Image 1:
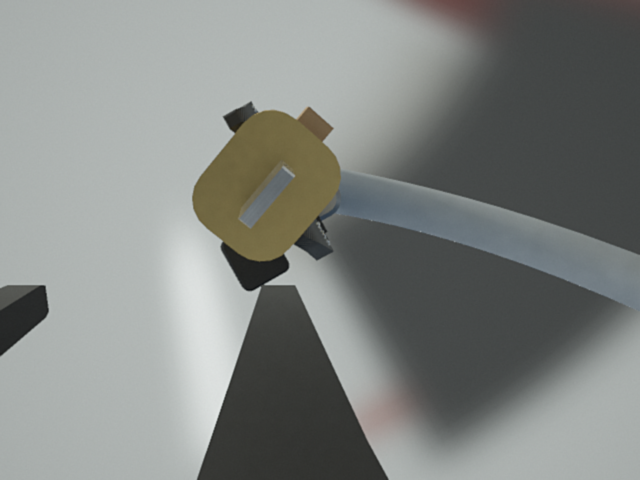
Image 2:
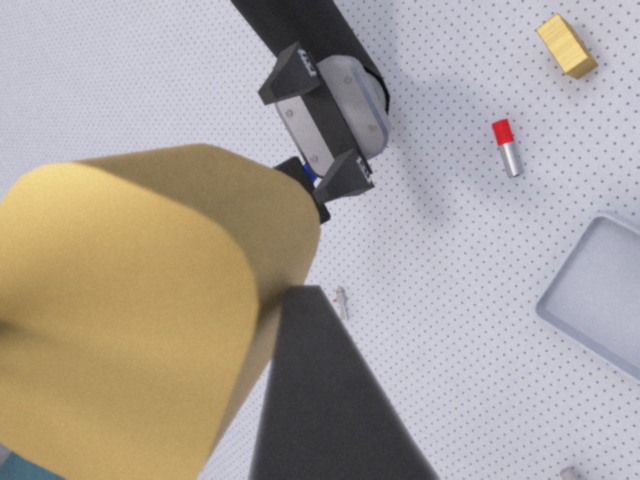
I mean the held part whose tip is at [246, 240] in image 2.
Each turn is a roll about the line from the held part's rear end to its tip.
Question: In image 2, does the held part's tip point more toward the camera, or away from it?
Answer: away

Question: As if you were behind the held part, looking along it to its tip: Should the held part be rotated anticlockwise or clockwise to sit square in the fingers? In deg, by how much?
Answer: anticlockwise, 20.8°
